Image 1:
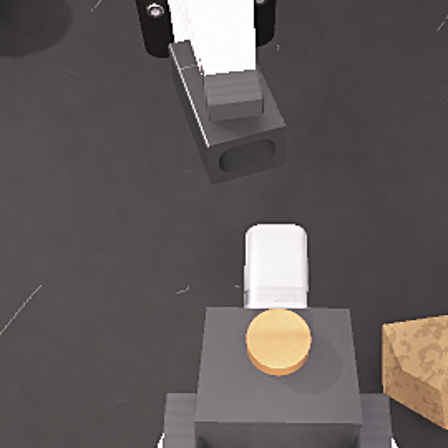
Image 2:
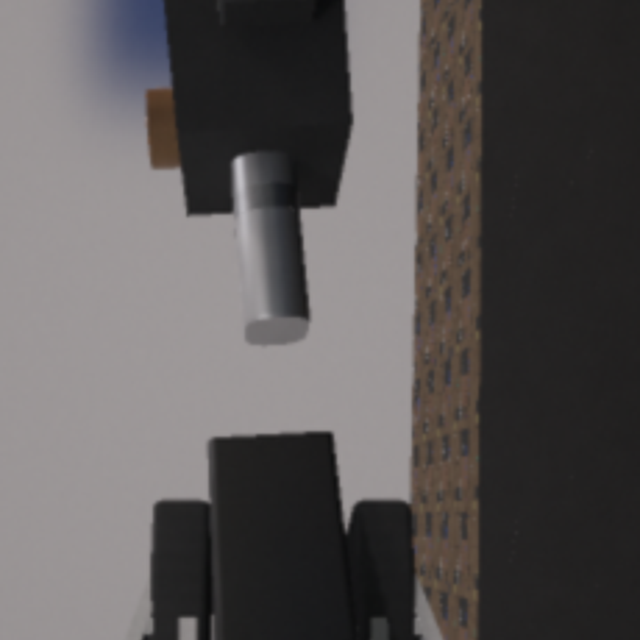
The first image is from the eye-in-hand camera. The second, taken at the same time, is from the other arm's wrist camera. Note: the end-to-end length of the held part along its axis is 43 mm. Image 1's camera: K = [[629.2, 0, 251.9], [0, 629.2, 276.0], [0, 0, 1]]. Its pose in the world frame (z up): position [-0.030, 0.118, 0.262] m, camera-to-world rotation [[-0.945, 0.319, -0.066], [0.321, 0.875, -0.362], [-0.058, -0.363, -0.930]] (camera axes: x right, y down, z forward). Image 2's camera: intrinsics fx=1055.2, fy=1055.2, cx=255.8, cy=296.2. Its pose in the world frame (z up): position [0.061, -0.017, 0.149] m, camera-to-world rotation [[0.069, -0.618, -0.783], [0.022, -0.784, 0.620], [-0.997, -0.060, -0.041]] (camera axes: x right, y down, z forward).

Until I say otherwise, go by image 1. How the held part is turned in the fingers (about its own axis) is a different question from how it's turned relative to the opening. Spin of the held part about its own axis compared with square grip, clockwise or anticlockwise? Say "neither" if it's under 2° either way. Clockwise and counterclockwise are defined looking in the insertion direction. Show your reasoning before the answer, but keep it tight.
Across its tip, its midline runs from [247, 234] to [304, 235]
Square in the fingers, that would run from [247, 234] to [304, 235]
So it's rolled about 0°
=> neither
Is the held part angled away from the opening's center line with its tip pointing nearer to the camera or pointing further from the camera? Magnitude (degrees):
5° further
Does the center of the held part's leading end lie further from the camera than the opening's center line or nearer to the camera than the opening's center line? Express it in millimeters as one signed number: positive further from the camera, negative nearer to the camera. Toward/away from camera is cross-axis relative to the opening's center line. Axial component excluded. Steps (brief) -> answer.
Image 1: tip at [276, 234], opening at [247, 156]
Image 2: tip at [276, 331], opening at [270, 474]
Let g be the gap along the axis, d the offset away from image 1's camera, and s the offset to the right in image 1
s ≈ -0.7 mm
In image 1 it looks 17.5 mm out along the axis: 0.81 g + 0.59 d = 17.5
In image 2 it looks 2.1 mm across the axis (right is positive): 0.97 d - 0.26 s = 2.1
Solving: g = 20.2 mm, d = 2.0 mm
=> 2.0
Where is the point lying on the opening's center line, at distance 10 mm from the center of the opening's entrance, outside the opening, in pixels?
[261, 191]
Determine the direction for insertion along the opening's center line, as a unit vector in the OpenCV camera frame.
[-0.32, -0.84, 0.44]
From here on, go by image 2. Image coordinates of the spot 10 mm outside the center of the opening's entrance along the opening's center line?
[265, 401]
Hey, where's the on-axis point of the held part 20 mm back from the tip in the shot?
[264, 188]
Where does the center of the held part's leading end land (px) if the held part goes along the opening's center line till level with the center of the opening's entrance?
[289, 472]
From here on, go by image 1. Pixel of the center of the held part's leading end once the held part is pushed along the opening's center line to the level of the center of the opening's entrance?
[246, 162]
